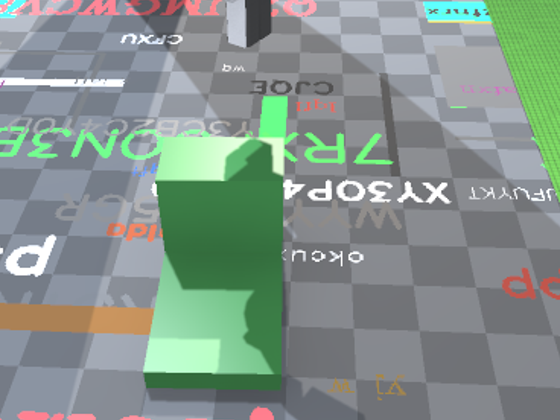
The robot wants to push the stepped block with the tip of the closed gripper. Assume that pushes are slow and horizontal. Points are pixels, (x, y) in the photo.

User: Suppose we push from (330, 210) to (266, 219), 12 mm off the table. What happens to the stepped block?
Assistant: It slides, and turns counterclockwise by about 10° (seen from above).
